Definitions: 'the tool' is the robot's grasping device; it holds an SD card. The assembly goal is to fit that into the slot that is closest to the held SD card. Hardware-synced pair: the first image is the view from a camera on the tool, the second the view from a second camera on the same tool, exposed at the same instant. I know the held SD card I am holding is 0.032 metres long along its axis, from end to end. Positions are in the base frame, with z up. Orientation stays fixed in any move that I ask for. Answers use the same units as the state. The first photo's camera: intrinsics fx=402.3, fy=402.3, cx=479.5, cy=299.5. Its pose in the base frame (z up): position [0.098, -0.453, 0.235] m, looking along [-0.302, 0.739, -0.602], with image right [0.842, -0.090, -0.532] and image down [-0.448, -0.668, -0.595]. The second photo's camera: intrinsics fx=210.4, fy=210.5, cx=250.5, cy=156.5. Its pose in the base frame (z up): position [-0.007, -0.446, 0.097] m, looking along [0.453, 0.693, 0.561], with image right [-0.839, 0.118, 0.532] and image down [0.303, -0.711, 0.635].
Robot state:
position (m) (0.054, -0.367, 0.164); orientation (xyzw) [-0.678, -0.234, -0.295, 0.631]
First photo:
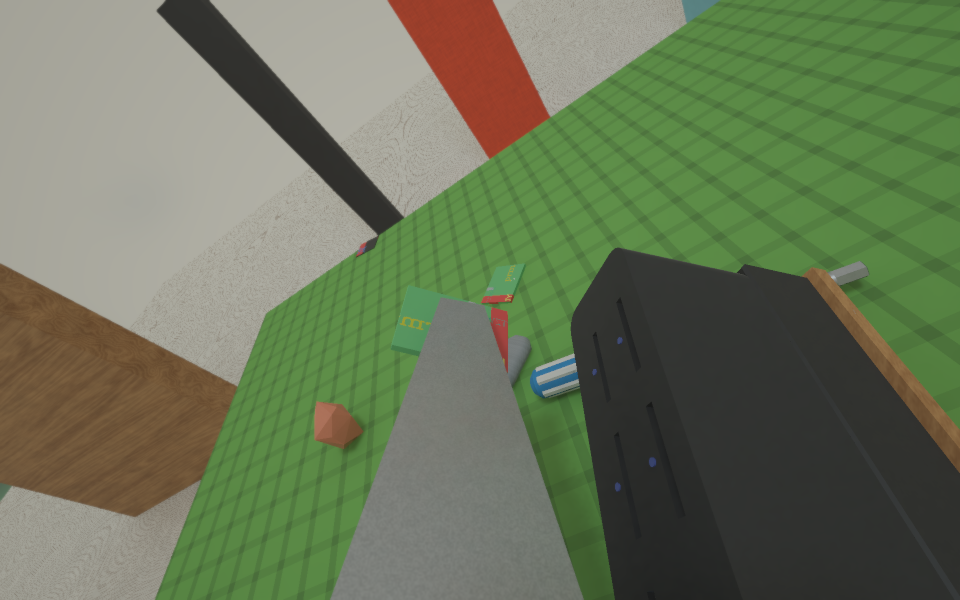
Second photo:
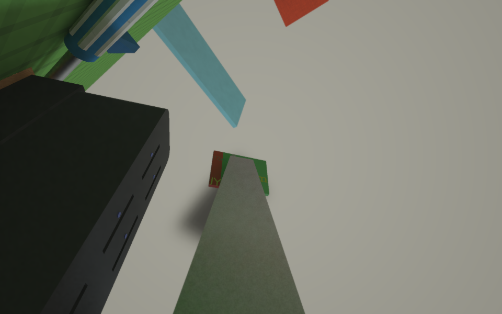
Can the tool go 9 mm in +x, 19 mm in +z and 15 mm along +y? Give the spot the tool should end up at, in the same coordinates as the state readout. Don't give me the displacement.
(0.063, -0.352, 0.183)
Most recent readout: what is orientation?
[-0.678, -0.234, -0.295, 0.631]
